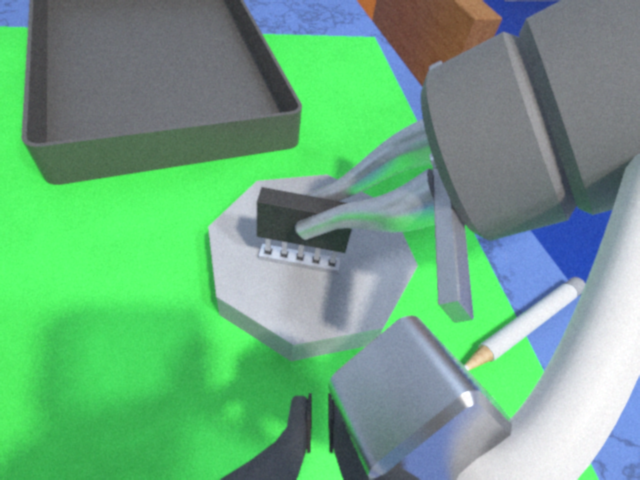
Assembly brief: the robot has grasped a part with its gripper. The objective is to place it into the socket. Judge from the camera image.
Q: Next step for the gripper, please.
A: It's lined up and straight, so push it straight in.
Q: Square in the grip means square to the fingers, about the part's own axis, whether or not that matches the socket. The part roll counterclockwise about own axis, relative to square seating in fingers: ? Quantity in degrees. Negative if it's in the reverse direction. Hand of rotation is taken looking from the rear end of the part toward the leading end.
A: 0
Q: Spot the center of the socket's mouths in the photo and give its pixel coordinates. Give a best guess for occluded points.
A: (300, 257)
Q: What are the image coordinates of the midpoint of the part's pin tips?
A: (300, 254)
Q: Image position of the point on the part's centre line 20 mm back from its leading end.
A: (303, 228)
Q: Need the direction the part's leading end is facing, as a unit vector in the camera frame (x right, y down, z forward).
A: [-0.11, 0.61, 0.78]
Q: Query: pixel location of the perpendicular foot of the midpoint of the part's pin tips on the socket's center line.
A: (300, 254)
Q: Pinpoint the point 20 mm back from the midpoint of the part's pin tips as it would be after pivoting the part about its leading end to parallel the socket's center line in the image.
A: (303, 228)
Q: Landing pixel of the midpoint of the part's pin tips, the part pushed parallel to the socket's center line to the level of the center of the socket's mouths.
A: (300, 257)
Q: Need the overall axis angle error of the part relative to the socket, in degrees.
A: 0
